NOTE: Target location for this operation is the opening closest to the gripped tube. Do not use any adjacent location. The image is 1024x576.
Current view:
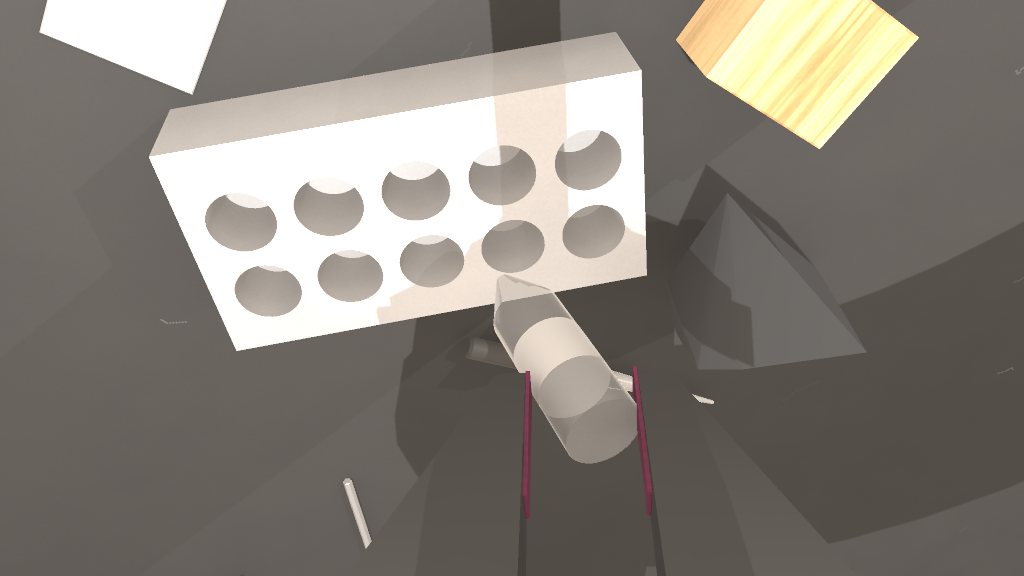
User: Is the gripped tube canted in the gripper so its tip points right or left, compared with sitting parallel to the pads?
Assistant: Left
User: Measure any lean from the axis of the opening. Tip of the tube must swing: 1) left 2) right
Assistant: 2
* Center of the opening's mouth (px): (502, 176)
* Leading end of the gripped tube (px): (504, 281)
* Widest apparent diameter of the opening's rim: 68 px
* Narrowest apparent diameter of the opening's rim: 59 px
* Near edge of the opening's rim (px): (495, 146)
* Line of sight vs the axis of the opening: 30 degrees
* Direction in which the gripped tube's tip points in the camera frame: [-0.36, -0.54, 0.76]
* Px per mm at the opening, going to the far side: 3.3
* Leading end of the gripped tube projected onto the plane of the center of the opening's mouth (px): (481, 178)
